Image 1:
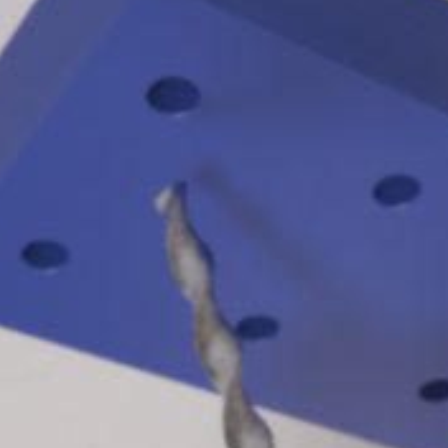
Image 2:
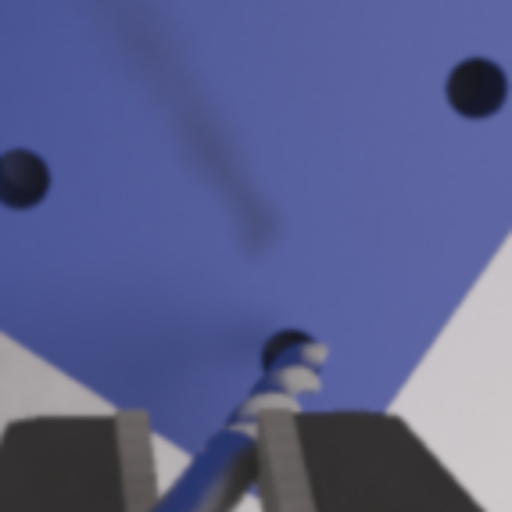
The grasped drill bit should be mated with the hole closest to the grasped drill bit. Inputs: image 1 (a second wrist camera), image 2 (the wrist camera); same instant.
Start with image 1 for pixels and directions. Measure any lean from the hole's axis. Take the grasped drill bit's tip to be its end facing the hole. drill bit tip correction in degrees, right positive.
11

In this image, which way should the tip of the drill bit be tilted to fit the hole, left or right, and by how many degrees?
Right, 11 degrees

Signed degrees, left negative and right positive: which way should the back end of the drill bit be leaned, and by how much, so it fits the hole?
-11°

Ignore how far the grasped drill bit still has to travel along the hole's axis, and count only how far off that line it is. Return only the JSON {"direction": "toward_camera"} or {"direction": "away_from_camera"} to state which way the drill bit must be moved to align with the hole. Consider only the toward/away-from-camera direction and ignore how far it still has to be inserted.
{"direction": "toward_camera"}

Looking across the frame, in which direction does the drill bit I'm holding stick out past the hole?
To the left.

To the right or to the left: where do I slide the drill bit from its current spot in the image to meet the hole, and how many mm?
To the right, 0.7 mm
